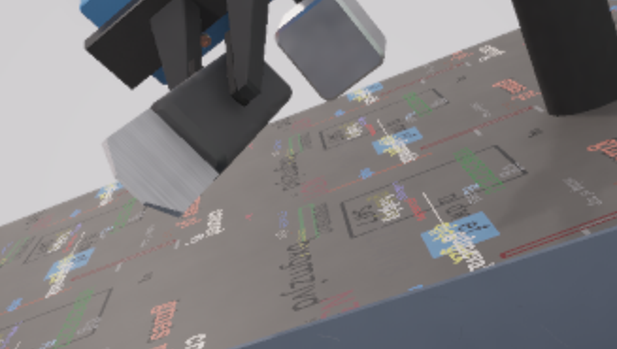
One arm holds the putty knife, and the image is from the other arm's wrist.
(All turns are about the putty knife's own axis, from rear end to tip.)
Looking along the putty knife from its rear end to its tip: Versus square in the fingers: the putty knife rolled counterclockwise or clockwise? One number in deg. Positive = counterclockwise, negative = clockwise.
-8
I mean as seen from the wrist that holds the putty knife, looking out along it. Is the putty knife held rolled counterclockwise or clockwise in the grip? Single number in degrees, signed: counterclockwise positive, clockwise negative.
-8
